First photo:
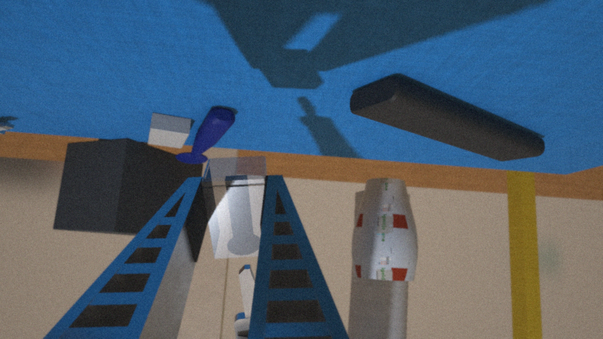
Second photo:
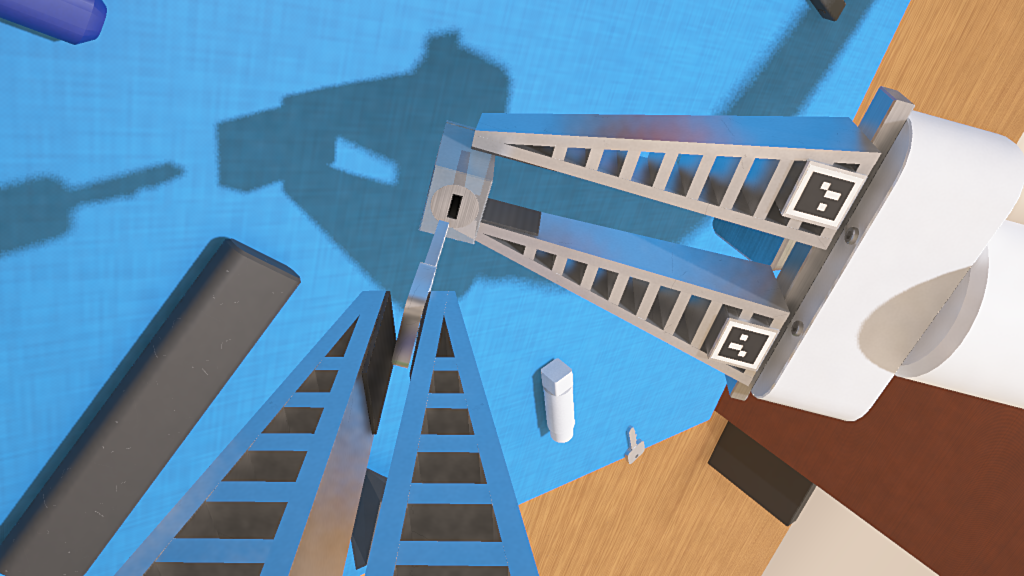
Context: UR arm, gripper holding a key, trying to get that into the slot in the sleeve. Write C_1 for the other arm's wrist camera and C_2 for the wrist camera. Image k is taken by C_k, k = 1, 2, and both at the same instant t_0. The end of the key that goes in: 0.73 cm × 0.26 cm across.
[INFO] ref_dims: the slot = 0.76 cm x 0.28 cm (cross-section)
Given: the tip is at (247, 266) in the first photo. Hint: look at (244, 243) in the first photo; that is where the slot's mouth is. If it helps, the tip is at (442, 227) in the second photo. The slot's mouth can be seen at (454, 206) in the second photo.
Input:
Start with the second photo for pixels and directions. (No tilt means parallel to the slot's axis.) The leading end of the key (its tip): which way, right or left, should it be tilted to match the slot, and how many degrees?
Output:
Left, 3°
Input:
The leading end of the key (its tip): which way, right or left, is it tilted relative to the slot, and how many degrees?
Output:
Right, 3°
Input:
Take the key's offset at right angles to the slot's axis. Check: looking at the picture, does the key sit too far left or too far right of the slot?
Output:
Too far left
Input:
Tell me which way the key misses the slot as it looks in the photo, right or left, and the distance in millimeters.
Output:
Left, 2.0 millimeters
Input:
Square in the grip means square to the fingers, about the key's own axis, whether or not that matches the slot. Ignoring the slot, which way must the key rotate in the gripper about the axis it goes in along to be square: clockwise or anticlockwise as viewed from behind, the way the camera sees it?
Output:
anticlockwise
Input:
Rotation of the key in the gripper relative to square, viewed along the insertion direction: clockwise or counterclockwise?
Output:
Clockwise
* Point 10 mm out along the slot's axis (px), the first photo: (246, 263)
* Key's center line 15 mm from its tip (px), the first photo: (250, 292)
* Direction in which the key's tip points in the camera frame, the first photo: [-0.03, -0.84, -0.53]
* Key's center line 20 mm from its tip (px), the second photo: (429, 268)
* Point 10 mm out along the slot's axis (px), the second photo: (451, 224)
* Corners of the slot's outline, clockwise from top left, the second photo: (452, 193), (463, 196), (456, 219), (446, 217)
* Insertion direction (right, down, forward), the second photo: [0.02, -0.56, 0.83]
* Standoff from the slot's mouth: 13.5 mm
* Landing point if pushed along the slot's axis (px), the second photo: (447, 203)
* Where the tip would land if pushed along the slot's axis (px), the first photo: (243, 240)
